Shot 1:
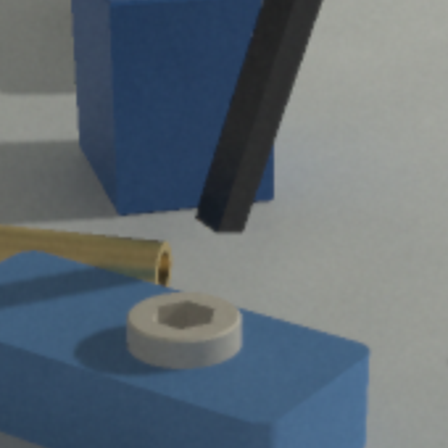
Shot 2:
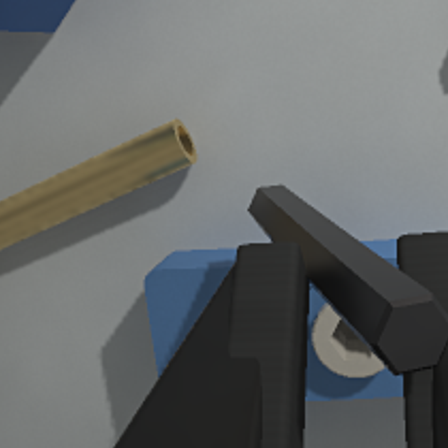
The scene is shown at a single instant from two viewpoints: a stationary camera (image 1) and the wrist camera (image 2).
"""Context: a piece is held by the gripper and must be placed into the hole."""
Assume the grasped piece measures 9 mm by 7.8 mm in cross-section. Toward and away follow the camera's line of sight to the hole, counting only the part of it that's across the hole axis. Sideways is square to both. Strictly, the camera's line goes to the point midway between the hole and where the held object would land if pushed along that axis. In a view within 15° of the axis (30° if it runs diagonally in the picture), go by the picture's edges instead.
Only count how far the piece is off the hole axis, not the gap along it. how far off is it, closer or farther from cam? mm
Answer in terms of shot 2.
closer, 19 mm
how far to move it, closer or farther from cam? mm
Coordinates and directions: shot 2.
farther, 19 mm
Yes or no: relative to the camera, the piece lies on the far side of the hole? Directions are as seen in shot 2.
No
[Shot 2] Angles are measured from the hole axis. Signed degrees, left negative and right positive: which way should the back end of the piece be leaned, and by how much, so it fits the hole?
-18.3°
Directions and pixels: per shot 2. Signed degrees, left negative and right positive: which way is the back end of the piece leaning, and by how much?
+18.3°
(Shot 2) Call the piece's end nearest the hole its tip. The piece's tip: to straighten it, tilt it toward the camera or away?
Toward, by 8.7°.
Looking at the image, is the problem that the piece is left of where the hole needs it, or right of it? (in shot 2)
It's left of it.
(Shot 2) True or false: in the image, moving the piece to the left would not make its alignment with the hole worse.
False
